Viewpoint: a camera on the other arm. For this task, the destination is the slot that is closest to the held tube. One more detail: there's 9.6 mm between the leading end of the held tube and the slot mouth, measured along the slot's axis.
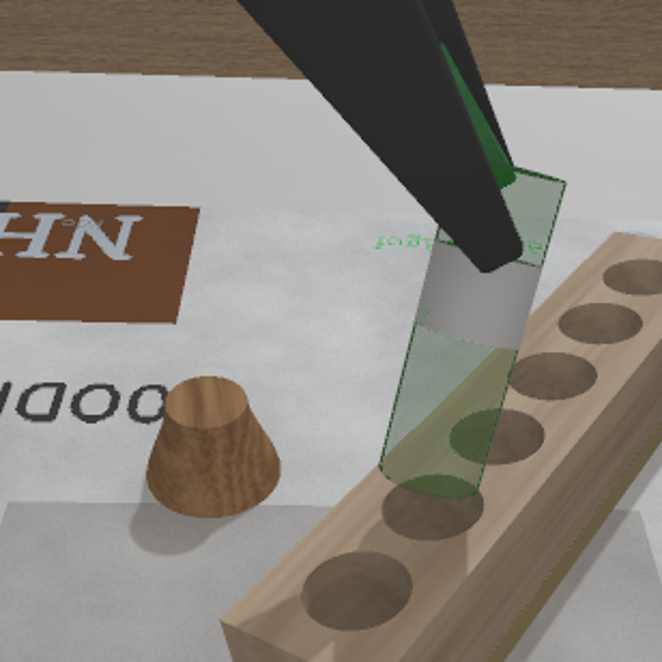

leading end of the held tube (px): (427,482)
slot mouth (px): (432,506)
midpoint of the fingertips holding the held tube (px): (501,221)
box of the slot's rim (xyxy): [381, 474, 483, 540]
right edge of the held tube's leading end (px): (471,492)
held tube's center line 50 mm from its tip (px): (492,240)
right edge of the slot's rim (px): (483,501)
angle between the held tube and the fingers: 51.1 degrees
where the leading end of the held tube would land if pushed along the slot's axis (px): (430,516)
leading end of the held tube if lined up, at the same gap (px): (429,471)
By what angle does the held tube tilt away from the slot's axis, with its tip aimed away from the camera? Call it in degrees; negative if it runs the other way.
-21.6
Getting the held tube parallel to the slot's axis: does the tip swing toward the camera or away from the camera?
away
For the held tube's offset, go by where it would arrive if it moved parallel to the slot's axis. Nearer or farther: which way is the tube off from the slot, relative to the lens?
Nearer
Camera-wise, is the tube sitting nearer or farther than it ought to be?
nearer
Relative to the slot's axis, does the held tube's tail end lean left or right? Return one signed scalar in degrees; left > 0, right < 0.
-19.7
